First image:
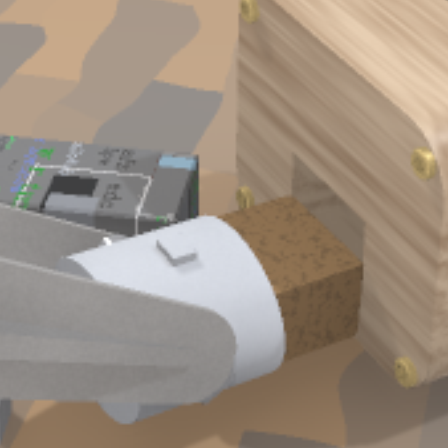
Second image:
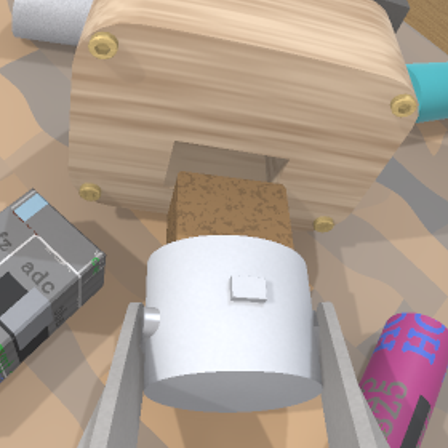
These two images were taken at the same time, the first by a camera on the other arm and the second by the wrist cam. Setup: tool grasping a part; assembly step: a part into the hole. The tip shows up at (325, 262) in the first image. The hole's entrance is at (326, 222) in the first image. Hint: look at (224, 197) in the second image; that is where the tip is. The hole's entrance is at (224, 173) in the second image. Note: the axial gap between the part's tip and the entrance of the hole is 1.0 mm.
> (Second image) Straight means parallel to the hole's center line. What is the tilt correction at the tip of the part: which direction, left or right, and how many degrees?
Right, 2°
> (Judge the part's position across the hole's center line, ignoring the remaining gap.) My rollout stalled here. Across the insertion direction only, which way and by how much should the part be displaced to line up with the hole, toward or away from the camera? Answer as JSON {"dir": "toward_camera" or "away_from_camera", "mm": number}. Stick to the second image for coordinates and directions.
{"dir": "toward_camera", "mm": 8}
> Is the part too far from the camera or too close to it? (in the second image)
Too far from the camera, by 8 mm.
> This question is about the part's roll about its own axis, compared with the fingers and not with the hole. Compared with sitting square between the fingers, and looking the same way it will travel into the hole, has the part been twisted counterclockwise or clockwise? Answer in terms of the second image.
clockwise
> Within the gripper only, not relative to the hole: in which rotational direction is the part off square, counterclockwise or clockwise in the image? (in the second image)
Clockwise
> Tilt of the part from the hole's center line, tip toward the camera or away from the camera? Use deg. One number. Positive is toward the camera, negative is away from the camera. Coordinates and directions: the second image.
-1
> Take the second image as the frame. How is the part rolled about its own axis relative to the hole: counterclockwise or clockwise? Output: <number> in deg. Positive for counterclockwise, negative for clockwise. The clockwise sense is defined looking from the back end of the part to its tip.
0
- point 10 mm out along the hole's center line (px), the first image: (279, 237)
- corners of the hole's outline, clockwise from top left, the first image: (293, 151), (365, 222), (360, 296), (290, 222)
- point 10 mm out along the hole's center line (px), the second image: (224, 209)
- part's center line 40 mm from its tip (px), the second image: (232, 358)
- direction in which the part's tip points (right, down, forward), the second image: [-0.09, -0.81, 0.57]
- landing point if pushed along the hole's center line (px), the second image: (224, 194)
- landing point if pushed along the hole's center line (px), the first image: (329, 261)
